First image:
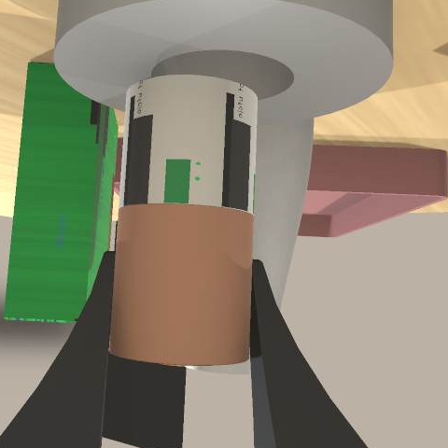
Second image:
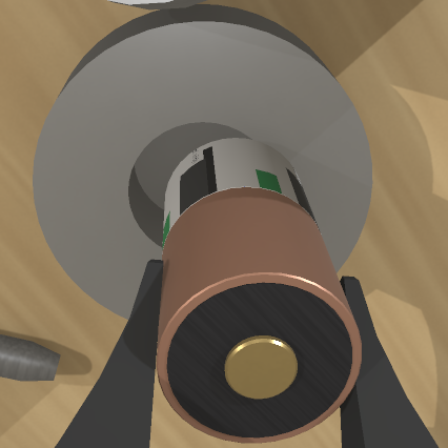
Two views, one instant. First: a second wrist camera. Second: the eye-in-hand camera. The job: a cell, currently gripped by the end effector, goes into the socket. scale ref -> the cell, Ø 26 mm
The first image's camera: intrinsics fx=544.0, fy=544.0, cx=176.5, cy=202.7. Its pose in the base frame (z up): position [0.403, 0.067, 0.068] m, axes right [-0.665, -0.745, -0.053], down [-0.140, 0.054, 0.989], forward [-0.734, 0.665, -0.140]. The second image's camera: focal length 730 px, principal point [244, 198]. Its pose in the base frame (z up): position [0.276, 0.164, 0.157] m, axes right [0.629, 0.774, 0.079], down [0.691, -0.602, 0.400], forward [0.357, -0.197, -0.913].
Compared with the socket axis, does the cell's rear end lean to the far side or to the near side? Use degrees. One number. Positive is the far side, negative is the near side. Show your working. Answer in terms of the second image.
If it were straight, the cell would be seen about 24° from end-on
It's seen about 24° from end-on
Its rear end leans 24 - 24 = 0°
Answer: 0
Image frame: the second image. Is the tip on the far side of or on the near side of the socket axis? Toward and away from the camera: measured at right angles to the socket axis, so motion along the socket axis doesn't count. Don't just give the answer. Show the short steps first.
The second image: tip at [234, 202], socket at [202, 193]
The first image: tip at [192, 97], socket at [221, 79]
Let g be the gap along the axis, d the offset away from the second image's camera, and s the offset to the right in the second image
s ≈ 5.7 mm
In the second image it looks 2.2 mm out along the axis: 0.39 g + 0.92 d - 0.05 s = 2.2
In the first image it looks 3.5 mm out along the axis: 0.93 g - 0.36 d + 0.03 s = 3.5
Solving: g = 4.0 mm, d = 1.0 mm
Answer: far side
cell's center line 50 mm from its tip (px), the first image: [178, 355]
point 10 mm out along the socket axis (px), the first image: [219, 128]
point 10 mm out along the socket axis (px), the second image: [204, 214]
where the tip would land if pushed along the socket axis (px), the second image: [232, 194]
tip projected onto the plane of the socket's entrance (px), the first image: [193, 78]
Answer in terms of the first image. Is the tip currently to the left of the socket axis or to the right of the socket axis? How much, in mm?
left, 5.8 mm
